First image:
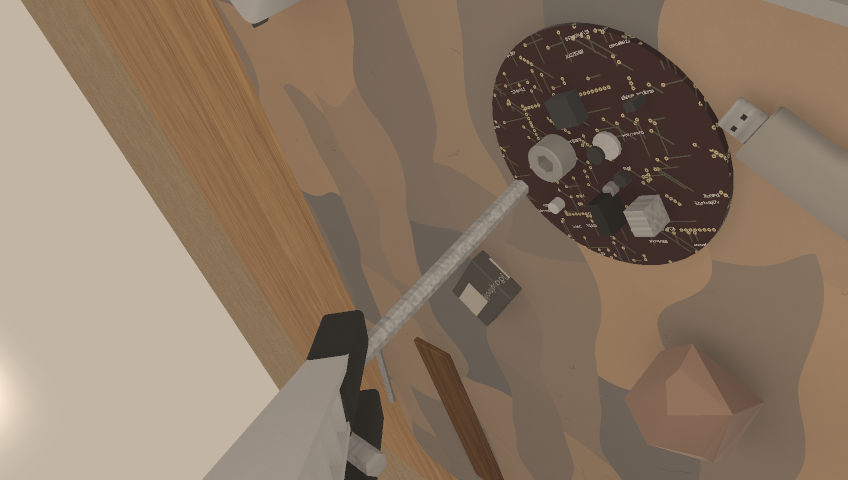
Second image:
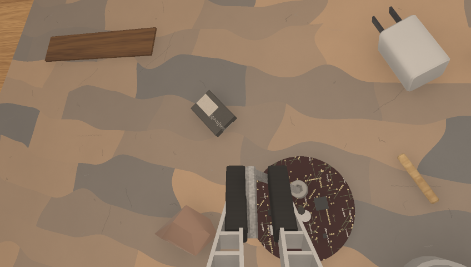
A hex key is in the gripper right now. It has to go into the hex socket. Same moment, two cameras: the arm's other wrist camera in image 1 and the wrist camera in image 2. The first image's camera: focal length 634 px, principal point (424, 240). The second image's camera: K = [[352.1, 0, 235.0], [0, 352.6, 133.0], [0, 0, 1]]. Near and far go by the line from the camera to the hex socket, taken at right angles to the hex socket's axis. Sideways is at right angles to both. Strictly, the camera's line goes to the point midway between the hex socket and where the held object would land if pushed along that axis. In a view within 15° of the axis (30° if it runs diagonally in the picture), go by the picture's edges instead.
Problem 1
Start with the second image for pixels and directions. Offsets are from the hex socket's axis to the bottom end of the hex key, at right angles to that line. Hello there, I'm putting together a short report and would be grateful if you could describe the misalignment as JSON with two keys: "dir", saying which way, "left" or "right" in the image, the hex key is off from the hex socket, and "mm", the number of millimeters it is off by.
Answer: {"dir": "right", "mm": 0.9}
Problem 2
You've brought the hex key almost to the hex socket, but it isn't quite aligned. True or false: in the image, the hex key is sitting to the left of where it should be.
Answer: False
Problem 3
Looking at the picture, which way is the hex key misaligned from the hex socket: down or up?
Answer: Down
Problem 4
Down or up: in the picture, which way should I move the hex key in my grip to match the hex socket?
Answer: up
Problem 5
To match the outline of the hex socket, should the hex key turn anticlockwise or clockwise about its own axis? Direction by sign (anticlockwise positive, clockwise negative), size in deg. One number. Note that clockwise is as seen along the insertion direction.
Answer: 8
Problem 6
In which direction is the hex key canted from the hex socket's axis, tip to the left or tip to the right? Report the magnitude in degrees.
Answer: 6 degrees right
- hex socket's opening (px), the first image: (544, 165)
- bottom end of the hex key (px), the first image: (522, 185)
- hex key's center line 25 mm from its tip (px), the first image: (463, 247)
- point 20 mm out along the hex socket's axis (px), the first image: (497, 204)
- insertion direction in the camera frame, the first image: [0.70, -0.57, 0.43]
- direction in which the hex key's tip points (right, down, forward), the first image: [0.65, -0.65, 0.40]
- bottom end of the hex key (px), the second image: (296, 190)
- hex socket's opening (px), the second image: (298, 188)
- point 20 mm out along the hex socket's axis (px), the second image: (293, 184)
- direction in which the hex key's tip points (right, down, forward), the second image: [0.41, 0.24, 0.88]
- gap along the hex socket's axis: 11.7 mm
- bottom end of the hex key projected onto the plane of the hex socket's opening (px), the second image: (299, 192)
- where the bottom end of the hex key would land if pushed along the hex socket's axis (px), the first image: (549, 162)
